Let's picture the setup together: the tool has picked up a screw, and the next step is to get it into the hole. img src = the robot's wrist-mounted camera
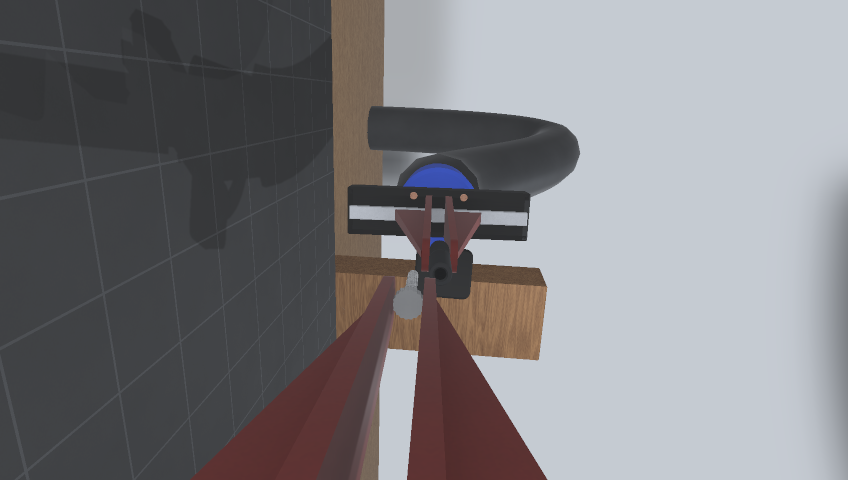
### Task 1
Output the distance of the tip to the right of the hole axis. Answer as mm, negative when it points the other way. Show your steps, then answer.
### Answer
Tip at (413, 274), hole at (440, 274)
Gap along the axis ≈ 0.7 mm
Pushed straight in, it lands at (413, 274)
Its miss has a component of 27.0 px to the left
Scale that way ≈ 2.71 px/mm
Offset = 27.0 / 2.71 = 10.0 mm
Answer: -10.0

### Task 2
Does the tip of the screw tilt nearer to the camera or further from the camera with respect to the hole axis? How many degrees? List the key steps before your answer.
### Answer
Tip at (413, 274)
30 mm back along its center line: (408, 301)
If it were straight, that would be at (408, 301)
The difference has a component of 0.0 px further from the camera
At about 3.1 px/mm, that's 0.0 / 3.1 = 0.0 mm
Its rear end leans asin(0.0 / 30) = 0° that way
Answer: 0°

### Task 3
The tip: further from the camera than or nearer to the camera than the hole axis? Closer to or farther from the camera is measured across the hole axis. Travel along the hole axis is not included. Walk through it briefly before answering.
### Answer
Tip at (413, 274), hole at (440, 274)
Gap along the axis ≈ 0.7 mm
Pushed straight in, it lands at (413, 274)
Its miss has a component of 1.7 px further from the camera
Scale that way ≈ 2.61 px/mm
Offset = 1.7 / 2.61 = 0.7 mm
Answer: Further
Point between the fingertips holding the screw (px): (409, 294)
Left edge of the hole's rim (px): (434, 274)
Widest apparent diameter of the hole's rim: 12 px
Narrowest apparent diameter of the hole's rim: 12 px
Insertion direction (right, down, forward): [0.02, -0.20, 0.98]
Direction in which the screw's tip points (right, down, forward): [0.02, -0.20, 0.98]
